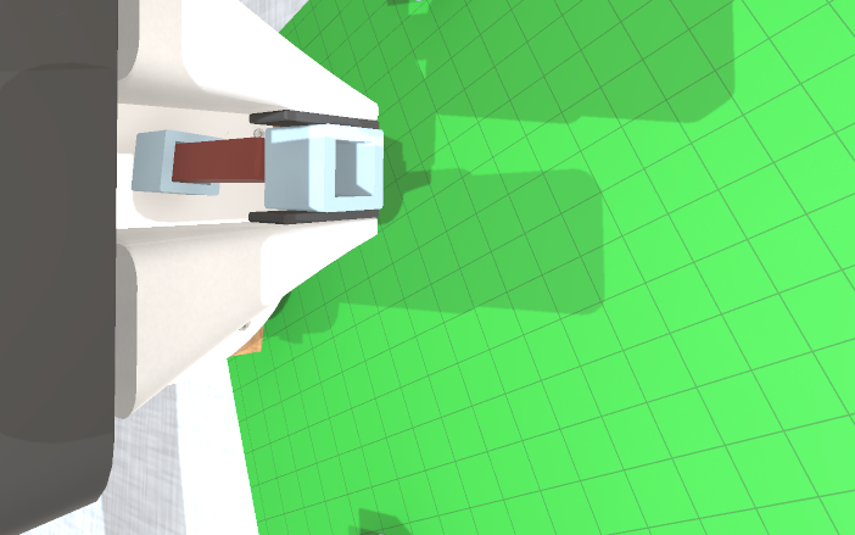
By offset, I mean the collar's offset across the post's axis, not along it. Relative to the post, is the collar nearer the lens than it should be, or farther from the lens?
Nearer
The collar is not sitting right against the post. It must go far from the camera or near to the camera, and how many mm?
Far from the camera, by 4 mm.
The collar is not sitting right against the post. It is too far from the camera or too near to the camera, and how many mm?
Too near to the camera, by 4 mm.
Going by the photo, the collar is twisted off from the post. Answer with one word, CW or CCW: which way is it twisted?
CCW
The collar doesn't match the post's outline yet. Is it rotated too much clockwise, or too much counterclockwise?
It's rotated too much counterclockwise.
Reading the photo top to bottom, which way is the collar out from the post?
Toward the bottom
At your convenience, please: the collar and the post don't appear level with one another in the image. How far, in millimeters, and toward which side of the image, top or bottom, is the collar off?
Toward the bottom, 2 mm
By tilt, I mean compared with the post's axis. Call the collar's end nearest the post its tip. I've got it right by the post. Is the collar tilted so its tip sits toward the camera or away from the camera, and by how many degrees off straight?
Tip toward the camera, 3°
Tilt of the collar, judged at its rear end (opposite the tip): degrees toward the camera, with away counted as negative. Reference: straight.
-3°
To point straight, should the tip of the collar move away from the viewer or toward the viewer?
away
